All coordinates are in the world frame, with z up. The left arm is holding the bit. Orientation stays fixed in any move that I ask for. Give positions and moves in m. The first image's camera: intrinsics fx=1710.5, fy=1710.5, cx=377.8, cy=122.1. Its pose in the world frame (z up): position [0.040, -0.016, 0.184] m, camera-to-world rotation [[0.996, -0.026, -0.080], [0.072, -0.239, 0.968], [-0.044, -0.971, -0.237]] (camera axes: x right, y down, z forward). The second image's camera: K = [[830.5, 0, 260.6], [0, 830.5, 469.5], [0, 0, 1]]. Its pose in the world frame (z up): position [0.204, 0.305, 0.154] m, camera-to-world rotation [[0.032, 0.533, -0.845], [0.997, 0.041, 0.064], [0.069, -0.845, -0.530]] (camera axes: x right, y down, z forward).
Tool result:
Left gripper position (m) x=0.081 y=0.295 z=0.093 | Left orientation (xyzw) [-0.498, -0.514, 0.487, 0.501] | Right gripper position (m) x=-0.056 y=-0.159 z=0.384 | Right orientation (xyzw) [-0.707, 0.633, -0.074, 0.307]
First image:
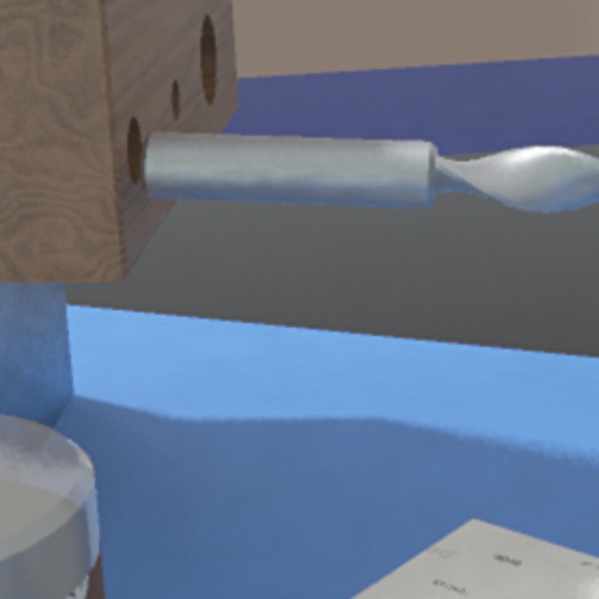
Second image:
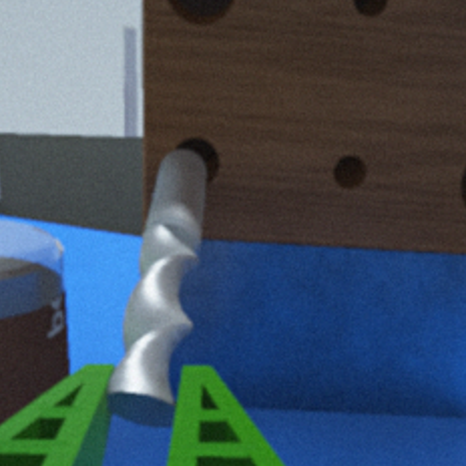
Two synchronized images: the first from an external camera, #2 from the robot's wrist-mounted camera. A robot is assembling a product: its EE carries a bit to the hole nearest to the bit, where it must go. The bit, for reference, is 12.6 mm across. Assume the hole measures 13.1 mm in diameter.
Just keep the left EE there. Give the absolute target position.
x=0.081 y=0.295 z=0.093
